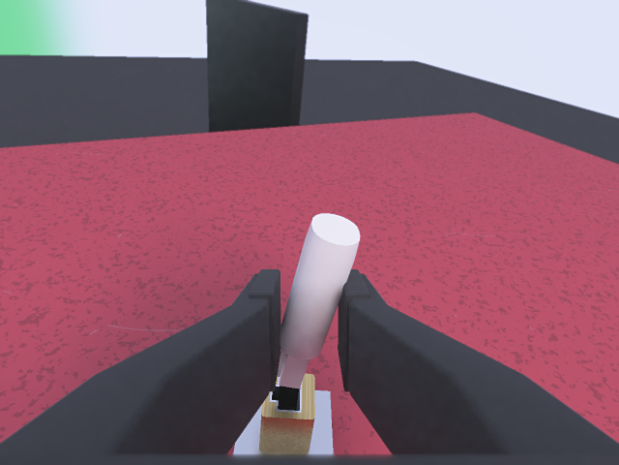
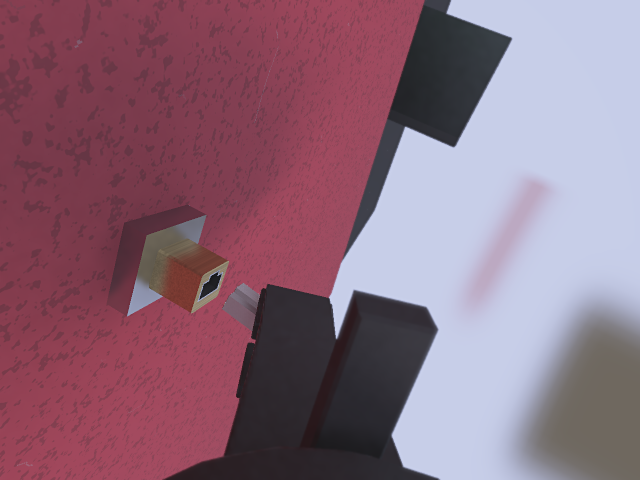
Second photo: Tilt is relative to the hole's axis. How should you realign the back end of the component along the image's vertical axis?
Tilt it up
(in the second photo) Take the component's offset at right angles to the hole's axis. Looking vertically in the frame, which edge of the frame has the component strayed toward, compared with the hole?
The top edge
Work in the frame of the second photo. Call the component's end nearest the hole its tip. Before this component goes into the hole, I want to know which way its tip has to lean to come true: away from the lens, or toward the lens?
Away from the lens
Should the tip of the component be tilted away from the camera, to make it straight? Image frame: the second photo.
Yes
